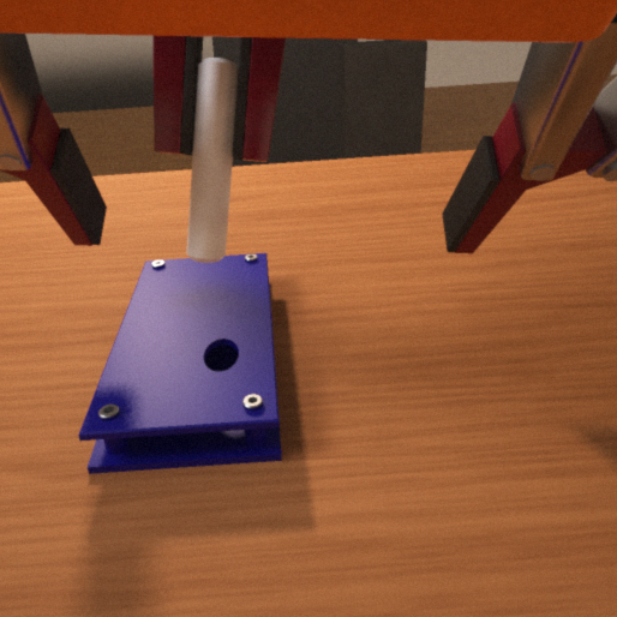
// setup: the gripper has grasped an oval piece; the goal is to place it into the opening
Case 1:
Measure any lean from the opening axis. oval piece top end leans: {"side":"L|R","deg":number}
{"side":"R","deg":10}
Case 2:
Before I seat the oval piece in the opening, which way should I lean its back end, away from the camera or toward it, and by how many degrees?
Toward the camera, by 15 degrees.
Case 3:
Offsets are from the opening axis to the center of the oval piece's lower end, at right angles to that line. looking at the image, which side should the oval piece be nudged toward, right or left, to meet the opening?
right
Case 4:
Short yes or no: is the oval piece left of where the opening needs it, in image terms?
Yes
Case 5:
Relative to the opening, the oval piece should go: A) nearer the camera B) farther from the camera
B
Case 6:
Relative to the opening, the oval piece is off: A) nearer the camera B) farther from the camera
A
